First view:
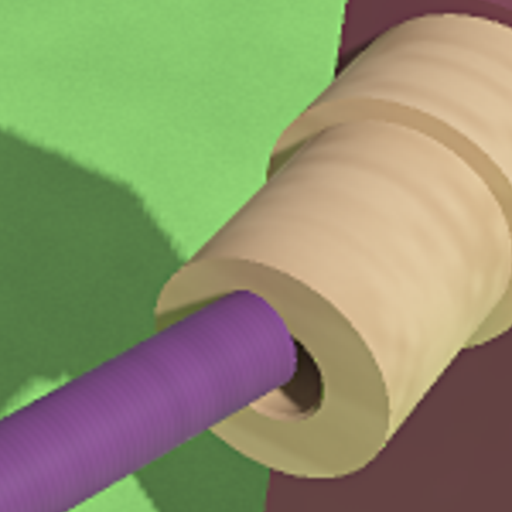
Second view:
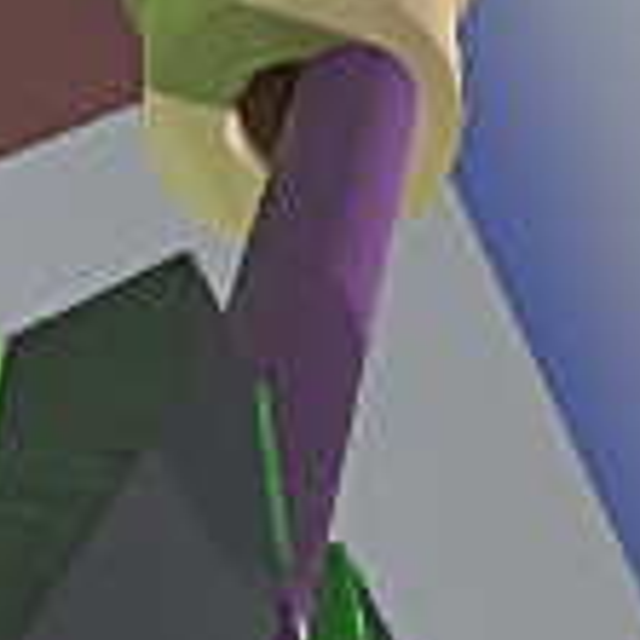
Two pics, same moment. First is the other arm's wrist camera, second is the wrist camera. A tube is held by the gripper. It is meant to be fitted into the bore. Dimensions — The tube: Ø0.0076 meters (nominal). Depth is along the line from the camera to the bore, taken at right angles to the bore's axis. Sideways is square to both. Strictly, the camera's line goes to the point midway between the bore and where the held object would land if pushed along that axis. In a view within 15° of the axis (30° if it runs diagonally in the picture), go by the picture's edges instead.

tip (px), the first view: (258, 337)
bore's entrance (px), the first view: (267, 370)
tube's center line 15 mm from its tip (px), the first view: (100, 427)
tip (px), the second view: (356, 101)
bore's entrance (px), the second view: (302, 122)
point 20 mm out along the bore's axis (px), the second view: (308, 309)
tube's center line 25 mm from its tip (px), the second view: (320, 238)
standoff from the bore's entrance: 1.2 mm
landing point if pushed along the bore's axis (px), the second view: (356, 91)
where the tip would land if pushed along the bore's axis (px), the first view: (266, 328)
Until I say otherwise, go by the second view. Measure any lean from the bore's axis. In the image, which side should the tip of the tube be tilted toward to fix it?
Left
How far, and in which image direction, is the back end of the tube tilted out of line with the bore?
6° to the left
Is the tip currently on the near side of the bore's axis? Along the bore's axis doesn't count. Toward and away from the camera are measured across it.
yes
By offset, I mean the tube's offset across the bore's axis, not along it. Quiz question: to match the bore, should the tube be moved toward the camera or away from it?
Away from it
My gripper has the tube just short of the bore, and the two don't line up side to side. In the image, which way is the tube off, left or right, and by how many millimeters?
Right, 3.4 mm
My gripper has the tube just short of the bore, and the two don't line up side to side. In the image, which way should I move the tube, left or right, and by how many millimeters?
Left, 3.4 mm
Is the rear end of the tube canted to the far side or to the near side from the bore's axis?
near side
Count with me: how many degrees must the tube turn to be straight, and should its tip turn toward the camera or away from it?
15 degrees, toward the camera.
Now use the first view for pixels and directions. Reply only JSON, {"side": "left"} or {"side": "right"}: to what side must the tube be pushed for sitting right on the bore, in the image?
{"side": "right"}
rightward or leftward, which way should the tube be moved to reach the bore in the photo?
rightward
